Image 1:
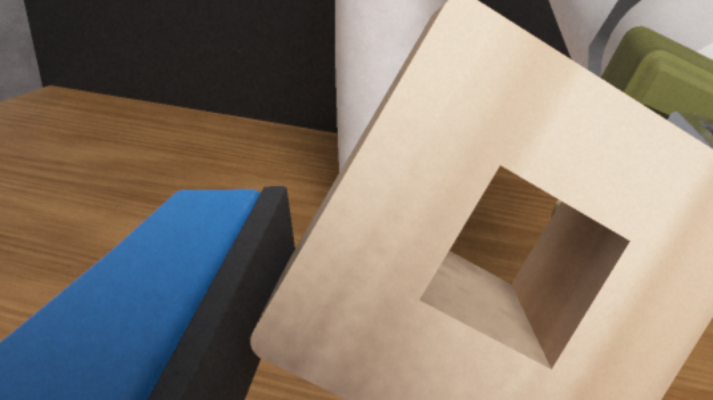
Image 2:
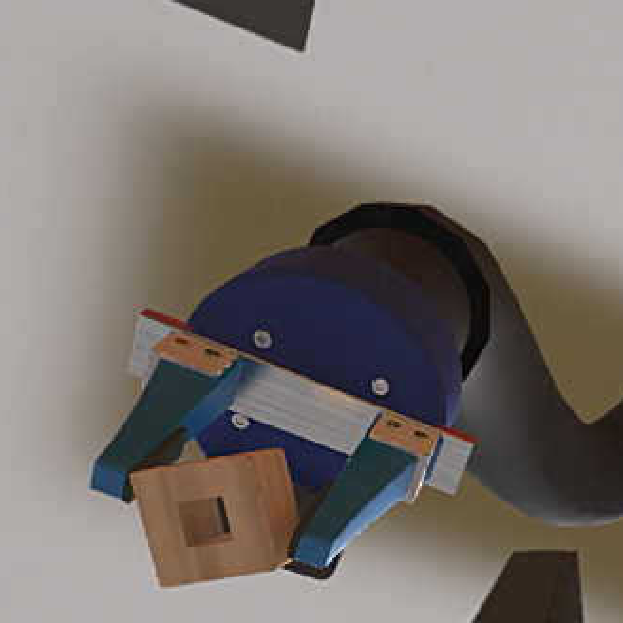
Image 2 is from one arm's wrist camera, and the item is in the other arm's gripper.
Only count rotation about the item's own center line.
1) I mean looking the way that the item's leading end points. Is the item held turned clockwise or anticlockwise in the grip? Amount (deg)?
32° clockwise
